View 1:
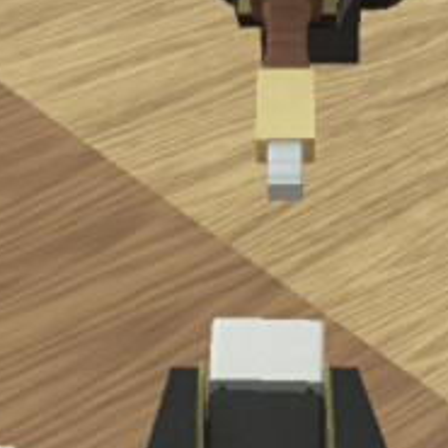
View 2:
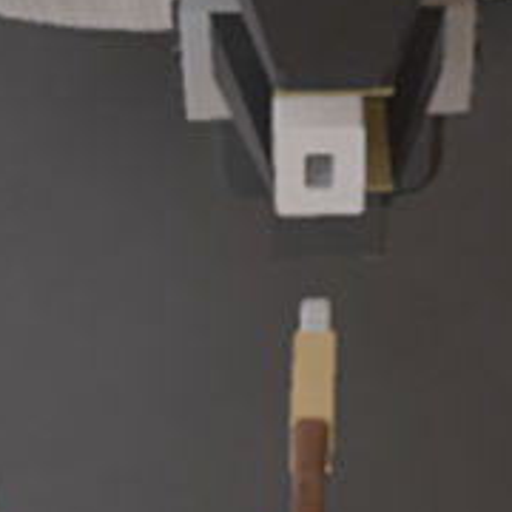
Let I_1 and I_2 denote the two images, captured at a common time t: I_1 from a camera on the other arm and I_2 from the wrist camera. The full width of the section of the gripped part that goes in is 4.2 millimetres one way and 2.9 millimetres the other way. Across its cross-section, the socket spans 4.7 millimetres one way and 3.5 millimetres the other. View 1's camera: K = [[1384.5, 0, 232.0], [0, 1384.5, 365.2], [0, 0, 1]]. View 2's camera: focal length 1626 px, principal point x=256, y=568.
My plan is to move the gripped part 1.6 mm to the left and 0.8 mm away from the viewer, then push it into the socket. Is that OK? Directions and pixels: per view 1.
Not yet. Tilt the gripped part's rear end 2° away from the viewer, pivoting on its tip. Roll it 3° anticlockwise, as seen from its rear end. Then make that move, and guide it straight in.
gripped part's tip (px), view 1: x=285, y=192
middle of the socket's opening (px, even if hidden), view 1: x=267, y=352
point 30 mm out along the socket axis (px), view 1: x=271, y=170
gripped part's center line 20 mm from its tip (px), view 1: x=285, y=84
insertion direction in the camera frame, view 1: [-0.04, 0.74, -0.67]
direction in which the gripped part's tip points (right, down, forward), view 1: [-0.03, 0.76, -0.64]
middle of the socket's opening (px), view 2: x=319, y=171
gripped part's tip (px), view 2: x=315, y=315
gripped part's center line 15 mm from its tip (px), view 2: x=312, y=407
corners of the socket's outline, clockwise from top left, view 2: x=304, y=154, x=334, y=153, x=334, y=189, x=304, y=189
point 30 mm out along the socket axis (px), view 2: x=323, y=332
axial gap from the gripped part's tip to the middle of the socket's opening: 25.0 mm
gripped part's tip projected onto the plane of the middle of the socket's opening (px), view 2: x=312, y=184
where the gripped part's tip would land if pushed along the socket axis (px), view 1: x=282, y=348

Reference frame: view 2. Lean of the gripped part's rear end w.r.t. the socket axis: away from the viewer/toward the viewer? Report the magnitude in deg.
0°

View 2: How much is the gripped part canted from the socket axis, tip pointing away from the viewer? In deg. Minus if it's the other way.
0
